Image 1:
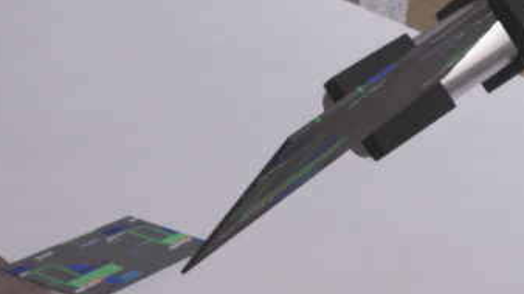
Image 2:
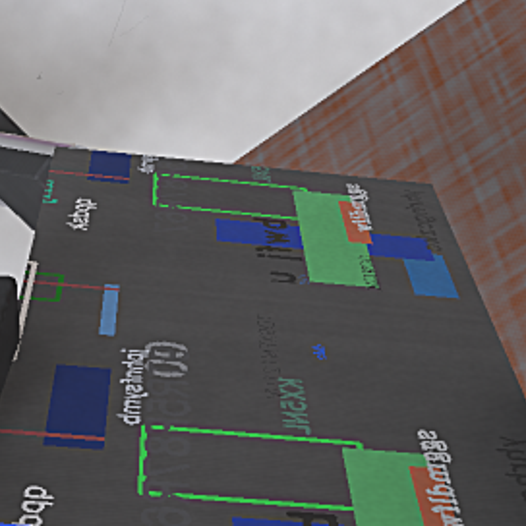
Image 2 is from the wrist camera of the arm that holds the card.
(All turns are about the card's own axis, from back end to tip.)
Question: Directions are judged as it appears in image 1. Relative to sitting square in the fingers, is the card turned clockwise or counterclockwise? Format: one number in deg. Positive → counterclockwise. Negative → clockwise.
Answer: +8

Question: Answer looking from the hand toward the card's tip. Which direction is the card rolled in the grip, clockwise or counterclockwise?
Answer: clockwise

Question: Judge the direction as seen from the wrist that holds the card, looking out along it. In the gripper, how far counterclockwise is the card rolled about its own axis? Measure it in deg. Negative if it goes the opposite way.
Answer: -8

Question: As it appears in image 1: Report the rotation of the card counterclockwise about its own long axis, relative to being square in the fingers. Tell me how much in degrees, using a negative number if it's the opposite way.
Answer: +8

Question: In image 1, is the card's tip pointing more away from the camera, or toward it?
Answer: toward

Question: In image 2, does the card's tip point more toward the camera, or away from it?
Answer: away
